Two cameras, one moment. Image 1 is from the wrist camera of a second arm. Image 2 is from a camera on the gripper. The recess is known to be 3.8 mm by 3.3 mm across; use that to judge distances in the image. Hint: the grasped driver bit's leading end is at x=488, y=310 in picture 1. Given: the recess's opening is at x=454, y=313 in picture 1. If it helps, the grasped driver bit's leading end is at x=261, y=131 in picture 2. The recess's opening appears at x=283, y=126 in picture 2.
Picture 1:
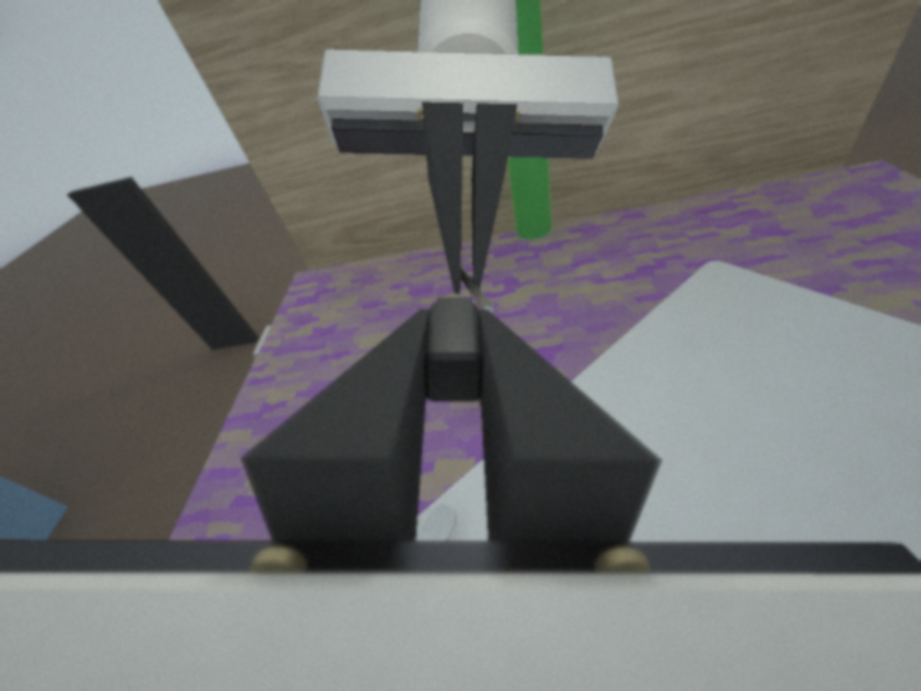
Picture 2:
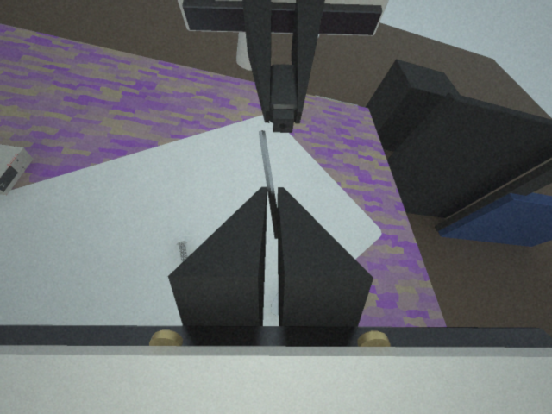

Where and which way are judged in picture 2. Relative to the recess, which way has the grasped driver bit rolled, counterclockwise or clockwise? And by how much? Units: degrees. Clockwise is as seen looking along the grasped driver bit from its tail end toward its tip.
Can't tell exactly from this view: somewhere between 14° clockwise and 17° counterclockwise. I'd look again from closer, or from another side.
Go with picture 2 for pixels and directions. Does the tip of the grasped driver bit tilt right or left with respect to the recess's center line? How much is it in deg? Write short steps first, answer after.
Tip at x=261, y=131
30 mm back along its center line: x=271, y=196
If it were straight, that would be at x=259, y=194
The difference has a component of 11.6 px right
At about 2.42 px/mm, that's 11.6 / 2.42 = 4.8 mm
Its tail end leans asin(4.8 / 30) = 9° that way, so its tip points left
Final answer: Left, 9°
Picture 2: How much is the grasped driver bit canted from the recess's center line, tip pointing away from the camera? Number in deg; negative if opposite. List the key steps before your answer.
Tip at x=261, y=131
30 mm back along its center line: x=271, y=196
If it were straight, that would be at x=259, y=194
The difference has a component of 2.9 px away from the camera
At about 0.85 px/mm, that's 2.9 / 0.85 = 3.4 mm
Its tail end leans asin(3.4 / 30) = 7° that way, so its tip points towards the camera
Final answer: -7
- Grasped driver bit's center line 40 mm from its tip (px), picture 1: x=462, y=274
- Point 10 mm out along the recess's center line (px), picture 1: x=454, y=298
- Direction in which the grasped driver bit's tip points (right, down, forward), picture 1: [0.17, 0.41, -0.90]
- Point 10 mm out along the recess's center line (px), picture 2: x=283, y=145
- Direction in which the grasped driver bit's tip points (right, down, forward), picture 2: [-0.15, -0.97, 0.20]
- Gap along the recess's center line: 3.0 mm
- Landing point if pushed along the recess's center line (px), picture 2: x=261, y=126
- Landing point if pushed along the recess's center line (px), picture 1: x=489, y=315
